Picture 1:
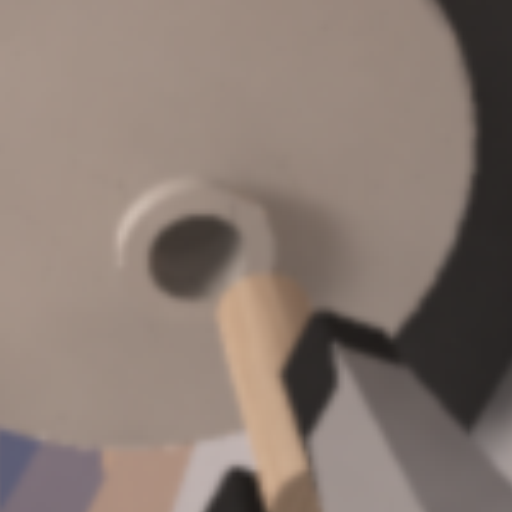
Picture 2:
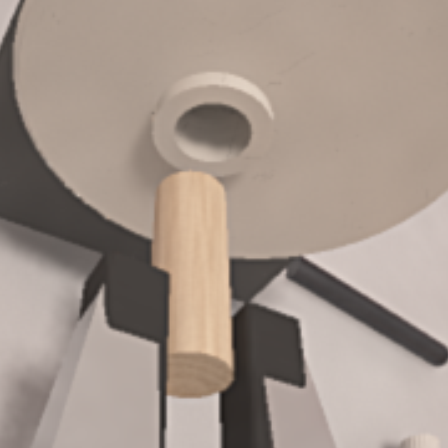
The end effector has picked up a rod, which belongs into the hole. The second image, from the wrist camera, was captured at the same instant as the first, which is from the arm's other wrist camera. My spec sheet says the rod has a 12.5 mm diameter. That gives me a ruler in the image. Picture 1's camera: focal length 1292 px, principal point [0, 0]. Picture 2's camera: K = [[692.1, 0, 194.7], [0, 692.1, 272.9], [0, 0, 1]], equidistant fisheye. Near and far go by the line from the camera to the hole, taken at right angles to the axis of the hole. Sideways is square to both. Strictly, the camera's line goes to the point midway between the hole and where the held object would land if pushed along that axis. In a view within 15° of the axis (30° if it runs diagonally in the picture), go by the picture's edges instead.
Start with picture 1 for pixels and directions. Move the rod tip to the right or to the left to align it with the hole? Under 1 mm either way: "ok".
left

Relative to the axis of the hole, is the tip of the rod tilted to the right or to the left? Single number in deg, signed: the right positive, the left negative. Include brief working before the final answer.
Tip at [264, 313]
10 mm back along its center line: [278, 358]
If it were straight, that would be at [282, 358]
The difference has a component of 3.7 px to the left
At about 7.92 px/mm, that's 3.7 / 7.92 = 0.5 mm
Its rear end leans asin(0.5 / 10) = 3° that way, so its tip points to the right
Final answer: 3

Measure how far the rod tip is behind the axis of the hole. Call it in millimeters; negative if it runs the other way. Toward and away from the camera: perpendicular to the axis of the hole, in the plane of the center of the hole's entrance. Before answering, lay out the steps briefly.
Picture 1: tip at [264, 313], hole at [197, 258]
Picture 2: tip at [190, 197], hole at [213, 133]
Let g be the gap along the axis, d the offset away from picture 1's camera, and s the offset to the right in picture 1
s ≈ 5.9 mm
In picture 1 it looks 9.6 mm out along the axis: 0.55 g + 0.83 d - 0.02 s = 9.6
In picture 2 it looks -4.2 mm across the axis (right is positive): -0.98 d + 0.19 s = -4.2
Solving: g = 9.5 mm, d = 5.4 mm
Final answer: 5.4
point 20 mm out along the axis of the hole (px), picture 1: [227, 343]
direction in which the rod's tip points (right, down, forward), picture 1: [0.01, -0.35, 0.94]
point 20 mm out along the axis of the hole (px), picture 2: [214, 215]
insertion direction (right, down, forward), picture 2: [0.01, -0.79, 0.61]
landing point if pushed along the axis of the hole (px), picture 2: [191, 161]
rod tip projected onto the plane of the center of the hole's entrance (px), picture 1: [248, 274]
